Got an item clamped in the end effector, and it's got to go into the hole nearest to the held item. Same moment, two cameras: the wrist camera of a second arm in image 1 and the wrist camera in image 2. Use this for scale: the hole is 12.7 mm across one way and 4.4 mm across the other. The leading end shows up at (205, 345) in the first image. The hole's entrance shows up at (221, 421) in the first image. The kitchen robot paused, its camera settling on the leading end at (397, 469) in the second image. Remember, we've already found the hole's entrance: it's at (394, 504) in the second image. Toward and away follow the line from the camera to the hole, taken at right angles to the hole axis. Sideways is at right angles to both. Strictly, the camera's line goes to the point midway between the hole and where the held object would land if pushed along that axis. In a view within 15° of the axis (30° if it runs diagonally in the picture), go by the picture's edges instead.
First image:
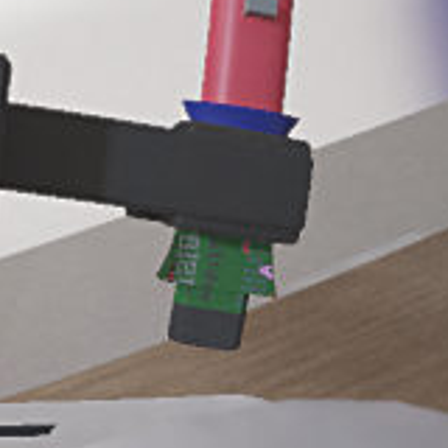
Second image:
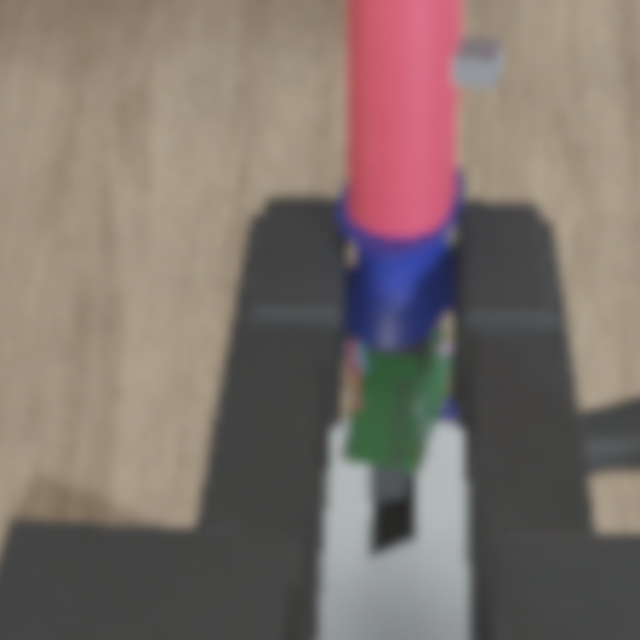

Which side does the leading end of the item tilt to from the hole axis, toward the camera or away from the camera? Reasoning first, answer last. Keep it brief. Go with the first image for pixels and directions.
If it were straight, the item would be seen about 78° from end-on
It's seen about 81° from end-on
Its tail end leans 81 - 78 = 3° away from the camera, so its leading end points toward the camera
So: Toward
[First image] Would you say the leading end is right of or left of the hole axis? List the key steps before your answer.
Leading end at (205, 345), hole at (221, 421)
Gap along the axis ≈ 11.0 mm
Pushed straight in, it lands at (199, 423)
Its miss has a component of 21.8 px left
Scale that way ≈ 7.06 px/mm
Offset = 21.8 / 7.06 = 3.1 mm
So: Left
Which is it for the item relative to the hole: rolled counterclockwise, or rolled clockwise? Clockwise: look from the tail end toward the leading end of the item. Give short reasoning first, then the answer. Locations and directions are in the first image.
Across its leading end, its midline runs from (170, 340) to (238, 350)
Matched to the hole, that would run from (172, 342) to (236, 349)
So it's rolled about 11° clockwise
So: Clockwise
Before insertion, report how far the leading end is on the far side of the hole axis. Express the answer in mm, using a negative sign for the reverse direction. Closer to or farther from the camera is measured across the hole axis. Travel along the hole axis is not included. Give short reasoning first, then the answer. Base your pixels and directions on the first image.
The first image: leading end at (205, 345), hole at (221, 421)
The second image: leading end at (397, 469), hole at (394, 504)
Let g be the gap along the axis, d the offset away from the first image's camera, and s the offset to the right in the first image
s ≈ -3.1 mm
In the first image it looks 10.1 mm out along the axis: 0.96 g + 0.29 d = 10.1
In the second image it looks 0.2 mm across the axis (right is positive): -0.92 d + 0.38 s = 0.2
Solving: g = 11.0 mm, d = -1.5 mm
So: -1.5
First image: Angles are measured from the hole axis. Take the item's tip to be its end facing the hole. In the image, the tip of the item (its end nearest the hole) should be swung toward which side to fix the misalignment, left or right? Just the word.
right
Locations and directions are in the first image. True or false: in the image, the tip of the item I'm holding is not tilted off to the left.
False
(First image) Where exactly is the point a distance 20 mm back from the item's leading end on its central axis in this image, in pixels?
(229, 199)
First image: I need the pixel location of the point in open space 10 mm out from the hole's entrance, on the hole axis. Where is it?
(226, 351)
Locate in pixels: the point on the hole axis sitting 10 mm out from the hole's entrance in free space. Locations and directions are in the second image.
(395, 447)
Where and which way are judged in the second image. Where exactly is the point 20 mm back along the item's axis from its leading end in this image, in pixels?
(400, 309)
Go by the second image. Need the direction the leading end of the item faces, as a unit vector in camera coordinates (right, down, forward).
[-0.02, 0.80, 0.60]
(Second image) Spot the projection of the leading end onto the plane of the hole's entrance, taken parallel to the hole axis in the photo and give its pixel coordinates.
(396, 531)
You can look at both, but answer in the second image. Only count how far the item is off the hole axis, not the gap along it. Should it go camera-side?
No.
